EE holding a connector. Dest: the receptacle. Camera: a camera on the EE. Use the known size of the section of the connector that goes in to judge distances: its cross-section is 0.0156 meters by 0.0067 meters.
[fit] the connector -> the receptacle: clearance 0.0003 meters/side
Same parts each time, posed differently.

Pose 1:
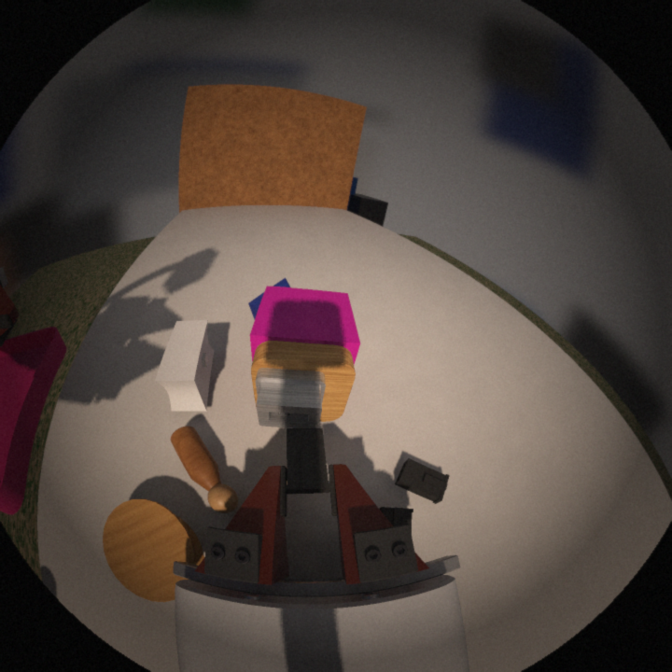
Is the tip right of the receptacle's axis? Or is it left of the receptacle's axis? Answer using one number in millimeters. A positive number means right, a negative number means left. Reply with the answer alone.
6.7
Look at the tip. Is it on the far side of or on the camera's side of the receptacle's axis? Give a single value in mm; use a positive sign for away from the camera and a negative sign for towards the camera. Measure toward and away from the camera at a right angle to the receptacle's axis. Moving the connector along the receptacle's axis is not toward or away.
10.4
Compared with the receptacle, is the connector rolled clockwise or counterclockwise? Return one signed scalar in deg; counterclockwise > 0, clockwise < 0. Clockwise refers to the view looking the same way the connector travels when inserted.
2
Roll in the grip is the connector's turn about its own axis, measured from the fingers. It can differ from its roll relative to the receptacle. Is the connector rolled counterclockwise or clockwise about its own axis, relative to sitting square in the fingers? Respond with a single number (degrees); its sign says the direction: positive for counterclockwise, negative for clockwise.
-7
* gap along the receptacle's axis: 0.6 mm

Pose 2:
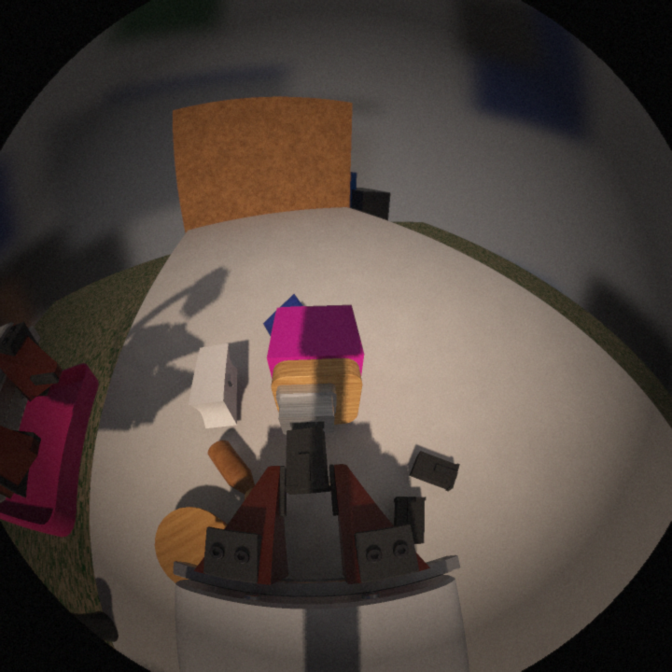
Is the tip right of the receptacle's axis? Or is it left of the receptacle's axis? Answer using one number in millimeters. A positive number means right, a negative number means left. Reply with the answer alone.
-0.7
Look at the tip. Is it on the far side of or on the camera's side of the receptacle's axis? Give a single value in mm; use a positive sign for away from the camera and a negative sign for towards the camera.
-6.6
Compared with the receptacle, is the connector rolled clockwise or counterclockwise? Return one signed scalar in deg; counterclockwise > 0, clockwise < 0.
12
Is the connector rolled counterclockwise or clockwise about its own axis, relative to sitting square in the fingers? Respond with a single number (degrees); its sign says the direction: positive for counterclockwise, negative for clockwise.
12
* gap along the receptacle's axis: 6.6 mm

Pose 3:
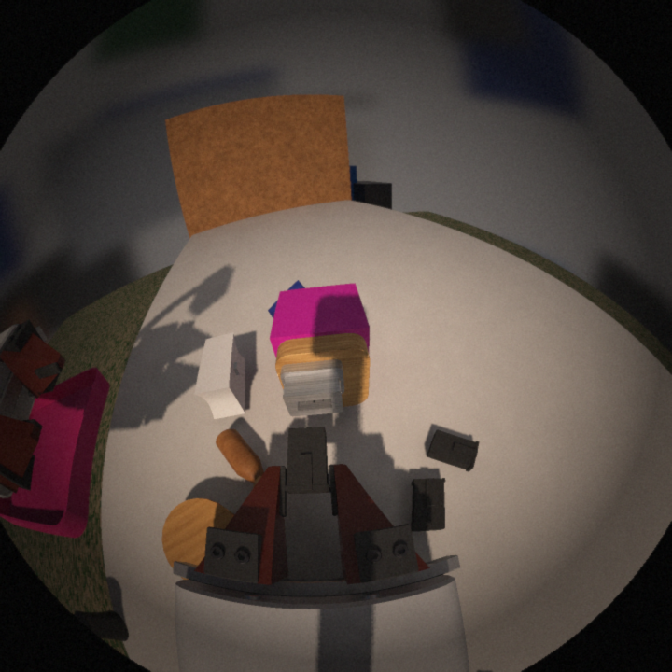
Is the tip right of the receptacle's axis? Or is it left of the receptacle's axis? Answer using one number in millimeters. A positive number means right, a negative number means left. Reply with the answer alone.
-3.1
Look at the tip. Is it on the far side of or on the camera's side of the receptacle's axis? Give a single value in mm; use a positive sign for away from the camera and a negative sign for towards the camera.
3.4
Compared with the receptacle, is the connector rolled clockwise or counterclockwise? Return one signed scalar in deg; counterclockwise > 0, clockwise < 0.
1
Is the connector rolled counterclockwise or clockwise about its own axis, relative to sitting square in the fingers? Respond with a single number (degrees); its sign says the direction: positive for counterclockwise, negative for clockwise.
6
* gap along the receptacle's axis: 11.4 mm

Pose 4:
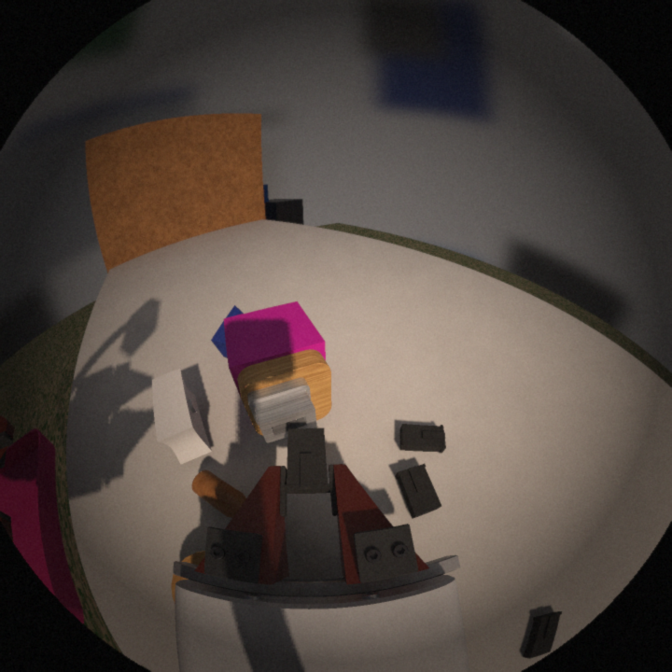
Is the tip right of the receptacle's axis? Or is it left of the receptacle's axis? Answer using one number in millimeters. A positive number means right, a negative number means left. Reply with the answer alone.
6.1
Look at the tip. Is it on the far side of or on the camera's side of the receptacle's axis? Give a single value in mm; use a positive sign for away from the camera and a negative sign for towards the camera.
0.7
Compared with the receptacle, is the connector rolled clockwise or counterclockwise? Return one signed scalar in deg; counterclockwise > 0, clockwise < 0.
0
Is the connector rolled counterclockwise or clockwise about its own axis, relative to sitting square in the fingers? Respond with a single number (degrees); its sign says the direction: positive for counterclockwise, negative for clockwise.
0
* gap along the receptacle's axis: 5.7 mm

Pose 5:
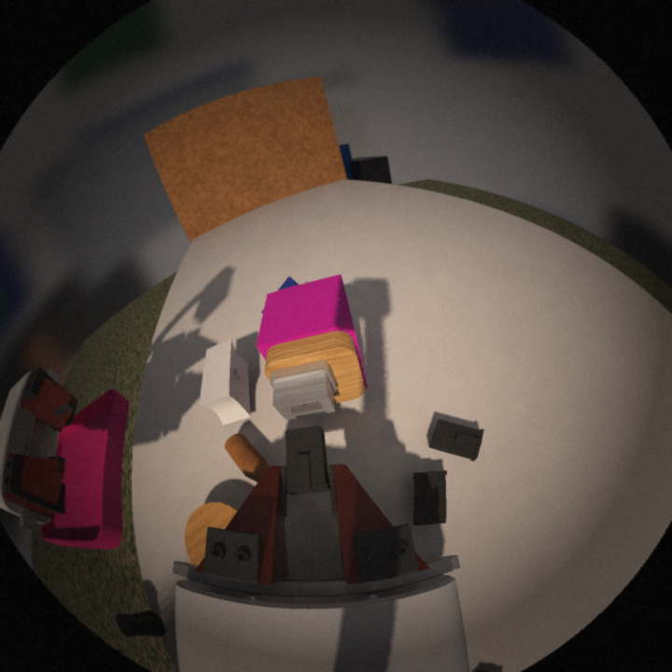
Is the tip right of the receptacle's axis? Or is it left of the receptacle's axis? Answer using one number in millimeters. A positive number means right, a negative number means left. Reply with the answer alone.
-0.1
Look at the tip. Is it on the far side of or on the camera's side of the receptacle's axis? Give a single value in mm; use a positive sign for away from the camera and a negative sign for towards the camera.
0.0
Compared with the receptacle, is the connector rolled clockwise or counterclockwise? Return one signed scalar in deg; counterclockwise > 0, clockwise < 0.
0
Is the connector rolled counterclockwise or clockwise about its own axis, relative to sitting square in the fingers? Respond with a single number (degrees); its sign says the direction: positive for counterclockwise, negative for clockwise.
14
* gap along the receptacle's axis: 11.5 mm
